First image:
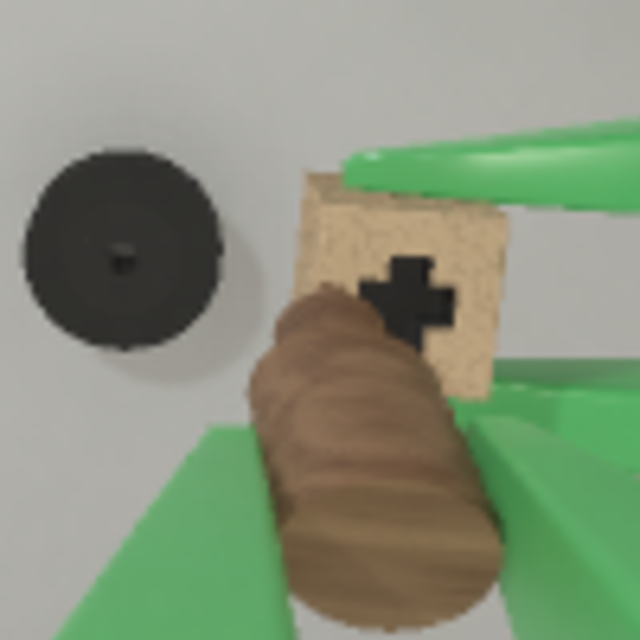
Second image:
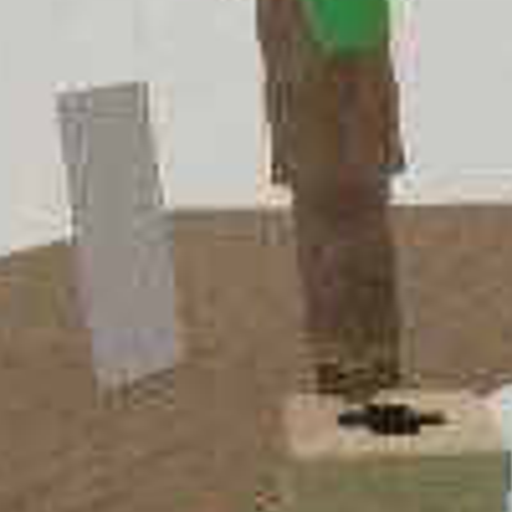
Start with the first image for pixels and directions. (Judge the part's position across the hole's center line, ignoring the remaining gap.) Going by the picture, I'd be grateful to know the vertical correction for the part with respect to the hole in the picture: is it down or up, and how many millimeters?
Up, 1.3 mm
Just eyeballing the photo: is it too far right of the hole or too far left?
It's too far left.
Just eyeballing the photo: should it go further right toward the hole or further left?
It should go further right.
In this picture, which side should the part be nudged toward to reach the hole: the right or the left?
It should be nudged toward the right.
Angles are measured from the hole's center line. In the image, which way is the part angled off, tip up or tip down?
Tip up
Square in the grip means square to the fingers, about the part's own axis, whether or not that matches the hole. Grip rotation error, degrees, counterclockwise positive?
-10°
